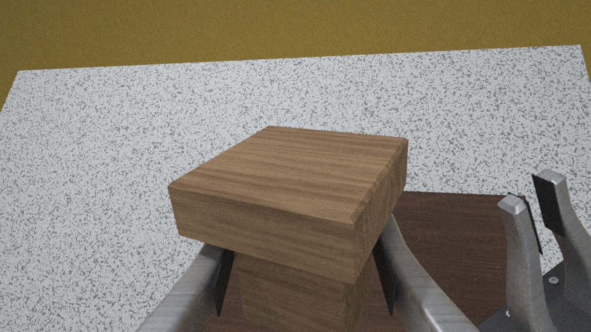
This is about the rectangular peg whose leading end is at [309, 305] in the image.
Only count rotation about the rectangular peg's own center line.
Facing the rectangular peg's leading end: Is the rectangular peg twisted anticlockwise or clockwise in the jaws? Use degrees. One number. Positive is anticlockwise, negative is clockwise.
27

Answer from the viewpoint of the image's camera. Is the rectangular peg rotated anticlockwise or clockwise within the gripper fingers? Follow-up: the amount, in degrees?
27° clockwise

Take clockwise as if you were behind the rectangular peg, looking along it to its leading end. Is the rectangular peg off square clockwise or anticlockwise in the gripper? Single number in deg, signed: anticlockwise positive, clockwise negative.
-27
